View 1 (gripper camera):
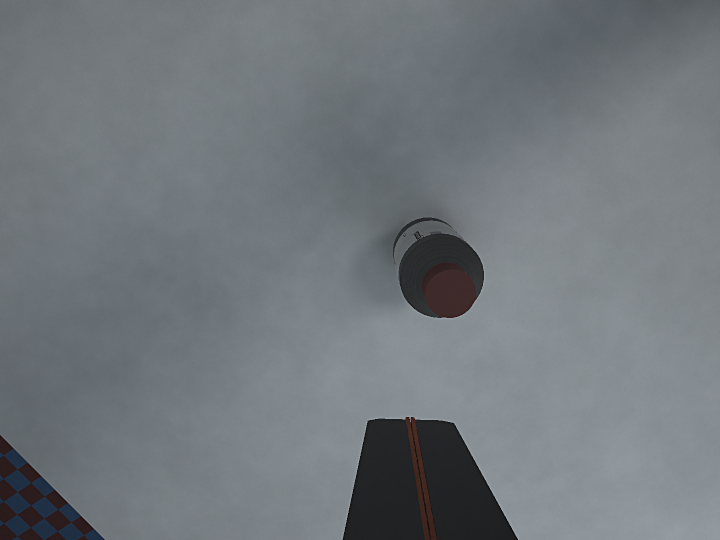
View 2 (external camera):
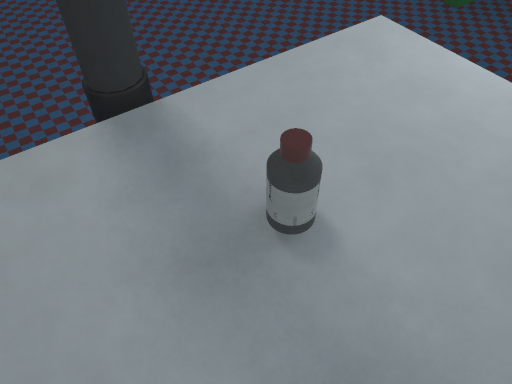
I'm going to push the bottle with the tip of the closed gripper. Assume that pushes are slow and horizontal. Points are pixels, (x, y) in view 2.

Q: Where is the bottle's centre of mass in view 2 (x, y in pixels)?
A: (292, 186)
